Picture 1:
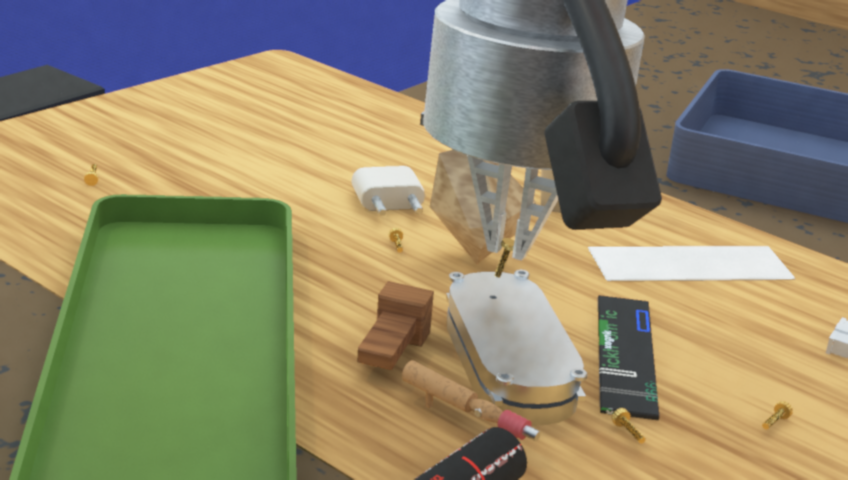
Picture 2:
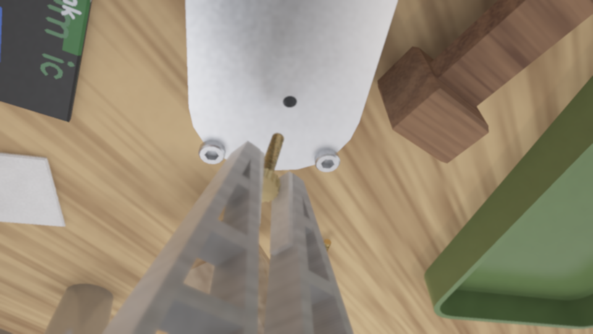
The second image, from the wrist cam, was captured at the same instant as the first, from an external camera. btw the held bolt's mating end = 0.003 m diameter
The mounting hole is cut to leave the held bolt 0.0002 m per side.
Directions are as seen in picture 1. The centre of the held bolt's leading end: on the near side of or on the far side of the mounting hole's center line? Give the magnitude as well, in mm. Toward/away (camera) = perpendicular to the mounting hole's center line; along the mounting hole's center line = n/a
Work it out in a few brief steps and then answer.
Picture 1: tip at [497, 276], mounting hole at [493, 297]
Picture 2: tip at [278, 137], mounting hole at [289, 101]
Let g be the gap along the axis, d the offset away from picture 1's camera, and s the offset to the right in picture 1
s ≈ 0.7 mm
In picture 1 it looks 9.2 mm out along the axis: 0.87 g + 0.49 d = 9.2
In picture 2 it looks -3.2 mm across the axis (right is positive): -0.49 d - 0.87 s = -3.2
Solving: g = 7.6 mm, d = 5.3 mm
So: far side, 5.3 mm

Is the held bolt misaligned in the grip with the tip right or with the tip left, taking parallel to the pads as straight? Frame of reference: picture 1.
left

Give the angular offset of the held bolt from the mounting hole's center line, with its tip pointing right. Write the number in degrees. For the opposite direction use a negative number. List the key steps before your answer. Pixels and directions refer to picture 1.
Tip at [497, 276]
10 mm back along its center line: [504, 256]
If it were straight, that would be at [499, 255]
The difference has a component of 5.2 px right
At about 2.35 px/mm, that's 5.2 / 2.35 = 2.2 mm
Its back end leans asin(2.2 / 10) = 13° that way, so its tip points left
So: -13

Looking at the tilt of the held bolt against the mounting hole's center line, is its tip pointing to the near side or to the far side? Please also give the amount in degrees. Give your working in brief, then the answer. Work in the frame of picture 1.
Tip at [497, 276]
10 mm back along its center line: [504, 256]
If it were straight, that would be at [499, 255]
The difference has a component of 0.5 px to the far side
At about 1.07 px/mm, that's 0.5 / 1.07 = 0.5 mm
Its back end leans asin(0.5 / 10) = 3° that way, so its tip points to the near side
So: near side, 3 deg
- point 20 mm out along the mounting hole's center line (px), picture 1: [497, 256]
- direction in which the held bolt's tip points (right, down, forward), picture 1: [-0.30, 0.86, 0.41]
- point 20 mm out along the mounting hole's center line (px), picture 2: [294, 160]
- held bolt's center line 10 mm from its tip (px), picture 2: [268, 166]
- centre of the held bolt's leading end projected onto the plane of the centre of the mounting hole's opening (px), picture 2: [277, 117]
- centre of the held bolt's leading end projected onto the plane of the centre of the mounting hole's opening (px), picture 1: [495, 291]
